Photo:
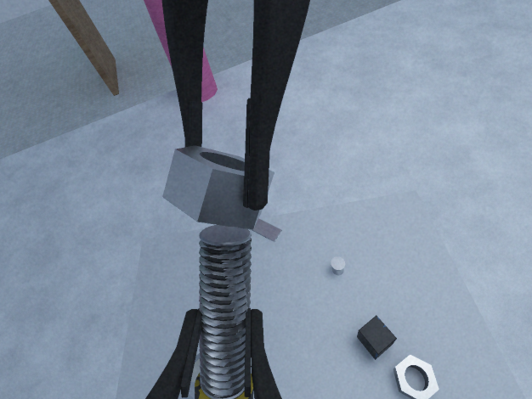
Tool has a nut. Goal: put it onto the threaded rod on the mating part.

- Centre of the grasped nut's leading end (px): (214, 206)
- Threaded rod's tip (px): (225, 232)
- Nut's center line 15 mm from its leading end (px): (226, 166)
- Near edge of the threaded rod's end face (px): (225, 242)
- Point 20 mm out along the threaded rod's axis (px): (225, 179)
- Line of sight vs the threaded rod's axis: 68 deg
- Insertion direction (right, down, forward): [-0.02, 0.98, 0.17]
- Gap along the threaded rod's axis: 10.7 mm
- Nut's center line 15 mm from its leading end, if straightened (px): (214, 164)
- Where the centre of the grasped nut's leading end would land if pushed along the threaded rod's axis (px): (214, 234)
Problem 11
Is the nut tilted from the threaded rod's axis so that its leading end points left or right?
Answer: Left
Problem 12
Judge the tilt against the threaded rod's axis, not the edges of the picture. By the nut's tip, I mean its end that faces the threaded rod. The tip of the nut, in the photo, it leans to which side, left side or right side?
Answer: left
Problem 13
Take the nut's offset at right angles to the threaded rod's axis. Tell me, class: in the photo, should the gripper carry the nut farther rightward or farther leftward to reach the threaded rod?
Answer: It should carry it farther rightward.
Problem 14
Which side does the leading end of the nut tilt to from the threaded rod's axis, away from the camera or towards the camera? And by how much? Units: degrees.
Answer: Away, 3 deg
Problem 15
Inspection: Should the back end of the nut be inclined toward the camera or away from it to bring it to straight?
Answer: The back end should be inclined 3° away from the camera.
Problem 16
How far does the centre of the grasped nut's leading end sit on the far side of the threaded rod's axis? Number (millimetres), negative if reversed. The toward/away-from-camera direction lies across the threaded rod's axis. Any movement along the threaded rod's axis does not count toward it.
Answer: -2.0
